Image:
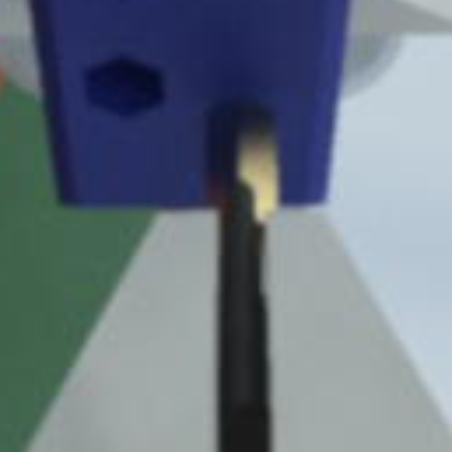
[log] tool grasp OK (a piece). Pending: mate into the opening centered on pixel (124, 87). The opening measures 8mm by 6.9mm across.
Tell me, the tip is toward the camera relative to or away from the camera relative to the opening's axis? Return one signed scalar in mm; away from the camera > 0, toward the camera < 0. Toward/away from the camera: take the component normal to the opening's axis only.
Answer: 2.0
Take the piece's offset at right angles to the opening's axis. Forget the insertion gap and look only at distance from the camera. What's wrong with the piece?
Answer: Too far from the camera.
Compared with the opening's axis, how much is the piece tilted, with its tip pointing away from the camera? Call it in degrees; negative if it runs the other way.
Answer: 0.8
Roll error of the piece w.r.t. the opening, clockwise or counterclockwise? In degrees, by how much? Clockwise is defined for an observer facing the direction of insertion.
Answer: counterclockwise, 1.4°
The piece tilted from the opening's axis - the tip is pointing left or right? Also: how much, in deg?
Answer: right, 0.6°
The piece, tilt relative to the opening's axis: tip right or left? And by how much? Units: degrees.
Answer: right, 0.6°
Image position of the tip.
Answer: (239, 123)
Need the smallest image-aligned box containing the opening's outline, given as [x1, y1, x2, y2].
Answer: [83, 56, 164, 117]
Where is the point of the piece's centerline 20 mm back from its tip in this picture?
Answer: (241, 310)
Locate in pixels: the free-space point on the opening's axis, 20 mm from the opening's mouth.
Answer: (115, 273)
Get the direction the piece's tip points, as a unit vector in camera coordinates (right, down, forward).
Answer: [0.00, -0.81, 0.59]
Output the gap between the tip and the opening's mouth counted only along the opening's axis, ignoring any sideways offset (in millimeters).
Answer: 2.2 mm
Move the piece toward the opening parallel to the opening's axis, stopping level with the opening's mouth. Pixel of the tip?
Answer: (239, 105)
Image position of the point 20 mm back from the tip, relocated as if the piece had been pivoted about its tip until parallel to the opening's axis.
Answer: (244, 312)
